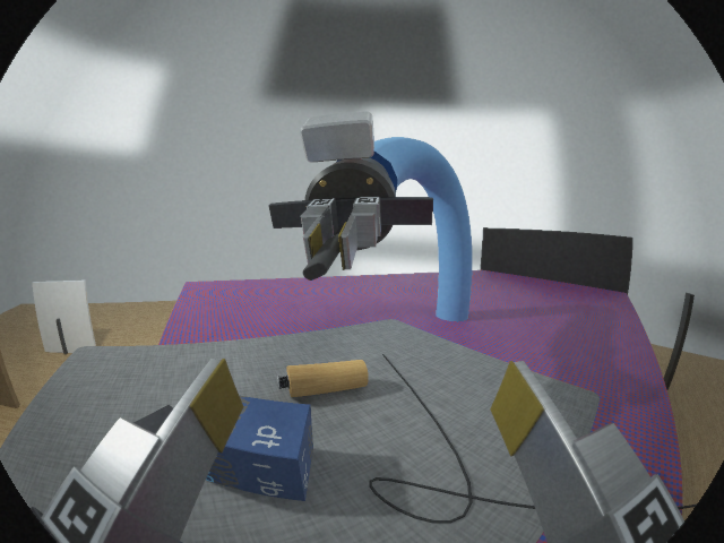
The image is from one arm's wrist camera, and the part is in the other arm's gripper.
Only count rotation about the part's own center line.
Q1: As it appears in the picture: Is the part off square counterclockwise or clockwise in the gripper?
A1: counterclockwise
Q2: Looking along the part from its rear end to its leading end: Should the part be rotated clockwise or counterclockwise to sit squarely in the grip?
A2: counterclockwise
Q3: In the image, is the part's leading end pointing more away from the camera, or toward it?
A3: toward
